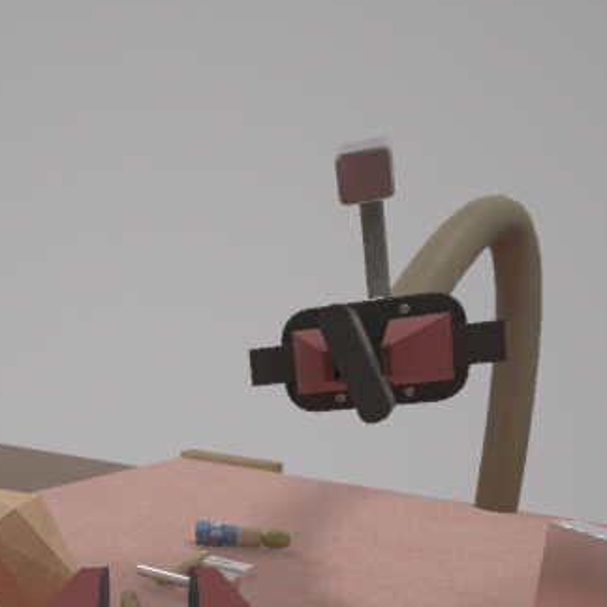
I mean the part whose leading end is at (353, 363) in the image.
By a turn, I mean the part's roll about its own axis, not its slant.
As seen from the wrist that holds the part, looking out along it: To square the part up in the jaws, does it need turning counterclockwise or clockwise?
counterclockwise

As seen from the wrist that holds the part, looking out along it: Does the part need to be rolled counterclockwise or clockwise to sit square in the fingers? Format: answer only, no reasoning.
counterclockwise
